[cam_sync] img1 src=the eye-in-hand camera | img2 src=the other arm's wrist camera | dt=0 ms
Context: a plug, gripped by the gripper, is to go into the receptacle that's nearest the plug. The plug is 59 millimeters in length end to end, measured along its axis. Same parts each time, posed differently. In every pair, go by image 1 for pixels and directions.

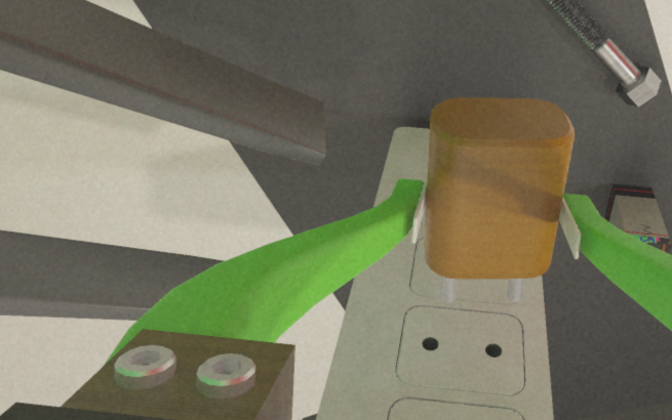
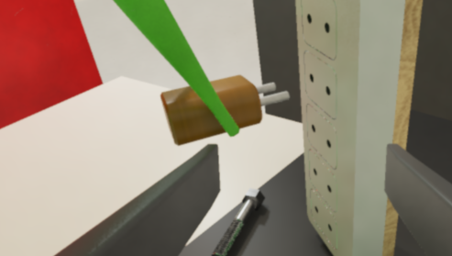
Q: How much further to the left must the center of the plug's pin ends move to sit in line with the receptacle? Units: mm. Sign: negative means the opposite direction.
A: 3.9
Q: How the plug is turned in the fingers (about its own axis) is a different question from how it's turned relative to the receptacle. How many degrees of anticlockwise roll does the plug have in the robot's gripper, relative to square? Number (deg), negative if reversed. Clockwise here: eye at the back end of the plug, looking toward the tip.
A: 8
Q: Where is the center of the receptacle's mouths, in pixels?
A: (461, 347)

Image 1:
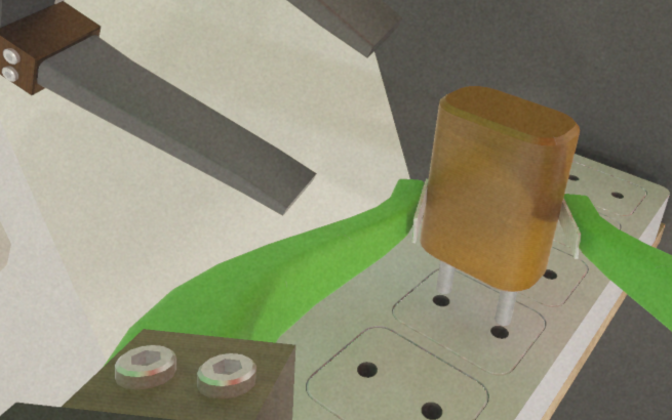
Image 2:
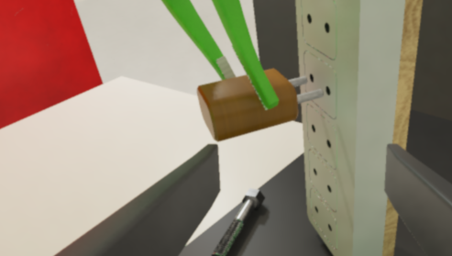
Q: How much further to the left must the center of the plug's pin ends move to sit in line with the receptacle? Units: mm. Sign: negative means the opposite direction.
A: 0.1
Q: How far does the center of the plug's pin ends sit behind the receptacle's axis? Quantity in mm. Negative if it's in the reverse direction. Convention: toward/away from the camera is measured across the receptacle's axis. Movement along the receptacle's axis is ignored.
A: 0.3
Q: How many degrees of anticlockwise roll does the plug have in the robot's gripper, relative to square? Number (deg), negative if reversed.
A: -29
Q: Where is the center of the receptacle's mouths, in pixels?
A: (469, 316)
